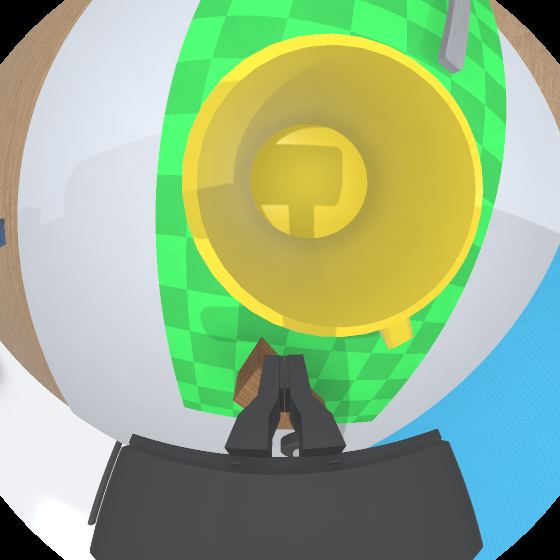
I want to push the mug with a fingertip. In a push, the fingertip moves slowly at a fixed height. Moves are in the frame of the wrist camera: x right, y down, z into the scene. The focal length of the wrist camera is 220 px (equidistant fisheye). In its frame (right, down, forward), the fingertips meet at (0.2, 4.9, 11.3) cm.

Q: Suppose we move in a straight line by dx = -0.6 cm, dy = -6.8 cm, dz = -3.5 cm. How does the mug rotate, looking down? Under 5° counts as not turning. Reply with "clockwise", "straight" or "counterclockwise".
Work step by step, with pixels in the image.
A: The push goes from (284, 369) to (268, 225).
In the image, it goes mostly up.
The center of mass is at (327, 195). Projected to the push's height, it's at (337, 200).
The push's line passes left of the center of mass.
Pushing up, left of the center of mass, turns it clockwise.
Answer: clockwise
